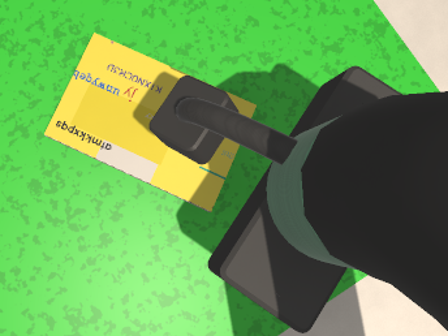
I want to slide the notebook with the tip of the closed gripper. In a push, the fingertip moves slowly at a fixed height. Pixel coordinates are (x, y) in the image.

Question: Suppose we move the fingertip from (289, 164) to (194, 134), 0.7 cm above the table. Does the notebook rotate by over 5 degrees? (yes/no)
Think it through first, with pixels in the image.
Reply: In the image, it goes mostly left.
The center of mass is at (150, 120).
The push's line passes through the center of mass.
Pushing left, through the center of mass, slides it with almost no turn.
Answer: no
